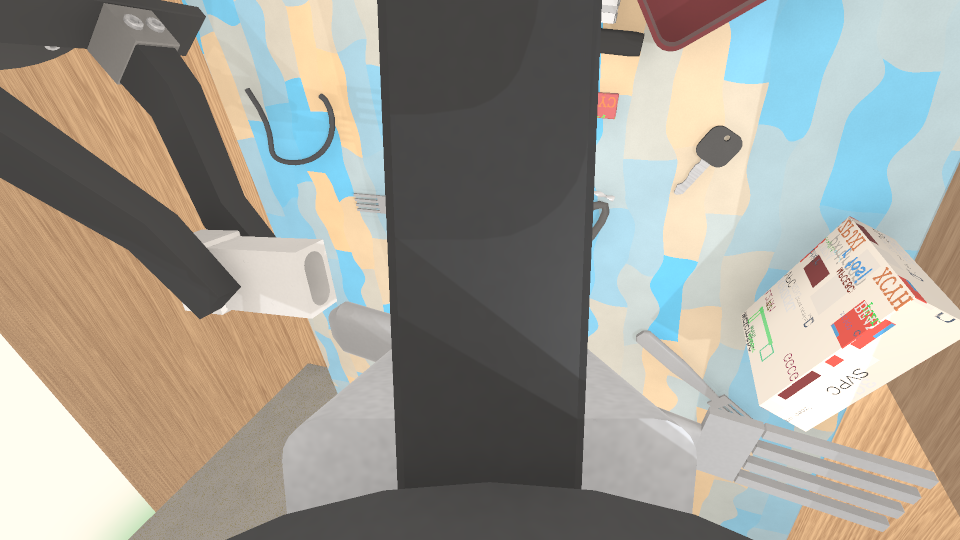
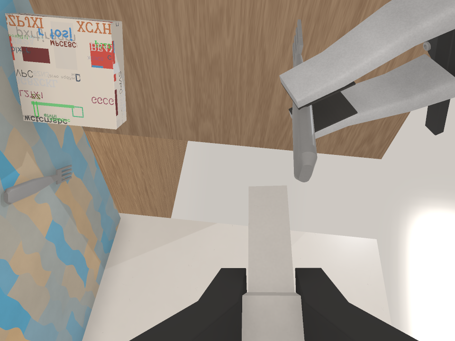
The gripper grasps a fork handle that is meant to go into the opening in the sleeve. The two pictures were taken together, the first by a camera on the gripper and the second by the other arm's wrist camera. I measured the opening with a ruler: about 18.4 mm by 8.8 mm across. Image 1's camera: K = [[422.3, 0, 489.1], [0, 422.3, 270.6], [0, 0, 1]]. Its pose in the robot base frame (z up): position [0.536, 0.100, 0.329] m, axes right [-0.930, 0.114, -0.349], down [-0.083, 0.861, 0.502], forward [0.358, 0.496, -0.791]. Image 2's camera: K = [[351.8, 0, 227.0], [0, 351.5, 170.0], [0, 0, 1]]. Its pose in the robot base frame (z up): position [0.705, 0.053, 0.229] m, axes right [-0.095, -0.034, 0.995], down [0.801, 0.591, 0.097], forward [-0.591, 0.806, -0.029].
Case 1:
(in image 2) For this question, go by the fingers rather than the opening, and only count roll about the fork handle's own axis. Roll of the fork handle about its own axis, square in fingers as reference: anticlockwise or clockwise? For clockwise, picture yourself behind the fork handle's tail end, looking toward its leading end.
Anticlockwise

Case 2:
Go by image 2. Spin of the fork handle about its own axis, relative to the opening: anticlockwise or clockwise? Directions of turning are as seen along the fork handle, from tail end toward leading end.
Anticlockwise

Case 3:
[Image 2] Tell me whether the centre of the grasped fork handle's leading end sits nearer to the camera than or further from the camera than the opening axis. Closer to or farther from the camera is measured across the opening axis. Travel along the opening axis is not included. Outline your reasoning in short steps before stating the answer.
Image 2: leading end at (305, 173), opening at (268, 203)
Image 1: leading end at (335, 323), opening at (317, 278)
Let g be the gap along the axis, d the offset away from image 2's camera, and s the offset to the right in image 2
s ≈ 15.0 mm
In image 2 it looks 11.5 mm out along the axis: 0.86 g - 0.51 d + 0.03 s = 11.5
In image 1 it looks 12.4 mm across the axis (down is positive): 0.93 d + 0.38 s = 12.4
Solving: g = 17.1 mm, d = 7.2 mm
Answer: Further

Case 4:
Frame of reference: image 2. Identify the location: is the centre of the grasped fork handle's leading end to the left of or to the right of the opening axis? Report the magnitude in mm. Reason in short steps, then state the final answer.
Leading end at (305, 173), opening at (268, 203)
Gap along the axis ≈ 17.2 mm
Pushed straight in, it lands at (309, 210)
Its miss has a component of 41.0 px to the right
Scale that way ≈ 2.73 px/mm
Offset = 41.0 / 2.73 = 15.0 mm
Answer: Right, 15.0 mm

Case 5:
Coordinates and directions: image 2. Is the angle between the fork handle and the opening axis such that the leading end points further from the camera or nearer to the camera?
Nearer

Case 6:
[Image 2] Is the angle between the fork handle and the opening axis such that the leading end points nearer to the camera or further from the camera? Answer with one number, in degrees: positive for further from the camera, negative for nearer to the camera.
-9
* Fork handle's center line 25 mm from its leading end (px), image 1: (412, 347)
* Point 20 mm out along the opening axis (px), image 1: (370, 282)
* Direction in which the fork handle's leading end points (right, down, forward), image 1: [-0.93, -0.22, 0.30]
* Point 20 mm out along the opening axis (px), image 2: (266, 160)
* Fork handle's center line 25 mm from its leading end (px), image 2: (303, 134)
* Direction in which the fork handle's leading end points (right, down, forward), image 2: [-0.11, 0.70, -0.70]
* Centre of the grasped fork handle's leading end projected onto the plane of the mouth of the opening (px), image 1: (287, 318)

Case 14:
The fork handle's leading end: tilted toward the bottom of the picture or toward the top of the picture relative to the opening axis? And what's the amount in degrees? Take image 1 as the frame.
Up, 10°

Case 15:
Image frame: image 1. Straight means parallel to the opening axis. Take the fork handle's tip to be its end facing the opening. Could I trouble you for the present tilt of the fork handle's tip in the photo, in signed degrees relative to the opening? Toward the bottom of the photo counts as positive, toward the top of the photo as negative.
-10°
